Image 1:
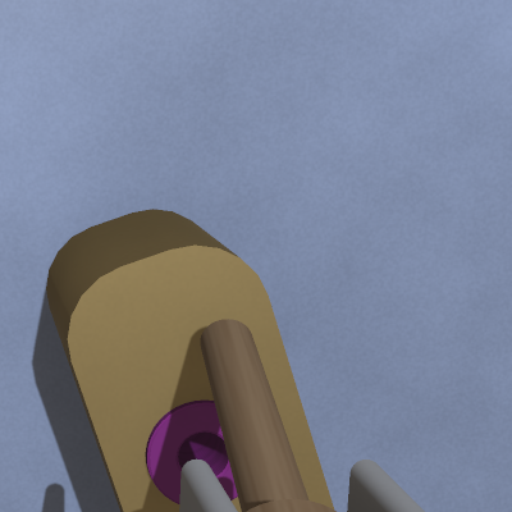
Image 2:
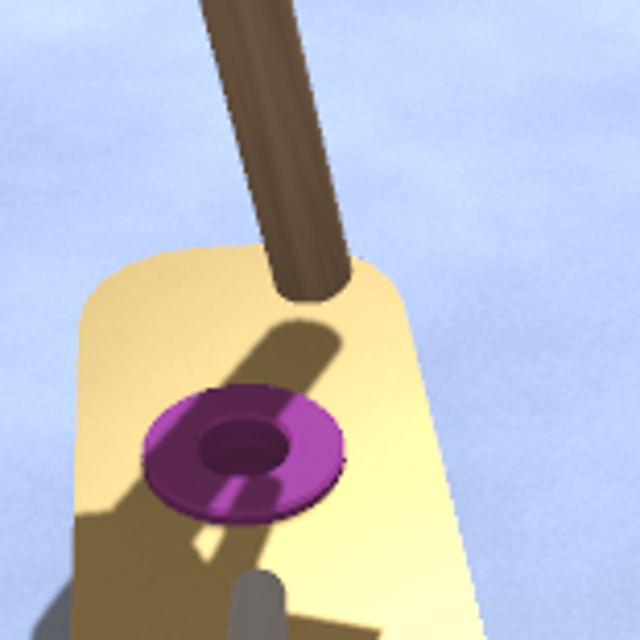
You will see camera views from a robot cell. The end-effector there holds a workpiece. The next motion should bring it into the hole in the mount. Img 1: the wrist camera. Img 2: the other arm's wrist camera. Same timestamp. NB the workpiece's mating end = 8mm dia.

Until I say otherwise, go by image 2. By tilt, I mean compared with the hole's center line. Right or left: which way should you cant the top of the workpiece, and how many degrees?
Right, 10 degrees
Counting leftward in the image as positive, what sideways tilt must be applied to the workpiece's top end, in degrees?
-10°
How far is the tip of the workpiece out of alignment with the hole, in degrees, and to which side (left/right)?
10 degrees, right
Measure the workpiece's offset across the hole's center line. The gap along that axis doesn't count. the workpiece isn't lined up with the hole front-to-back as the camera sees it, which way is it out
back, away from the camera
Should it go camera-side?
Yes.
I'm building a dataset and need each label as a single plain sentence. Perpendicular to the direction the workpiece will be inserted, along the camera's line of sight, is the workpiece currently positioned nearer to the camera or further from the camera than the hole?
It is positioned further from the camera.
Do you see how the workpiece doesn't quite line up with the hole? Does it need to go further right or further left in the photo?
It needs to go further left.
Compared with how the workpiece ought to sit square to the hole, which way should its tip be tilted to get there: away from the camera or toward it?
Toward it
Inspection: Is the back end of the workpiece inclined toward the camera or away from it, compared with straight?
The back end is inclined 11° toward the camera.
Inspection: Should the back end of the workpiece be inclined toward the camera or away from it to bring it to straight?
The back end should be inclined 11° away from the camera.
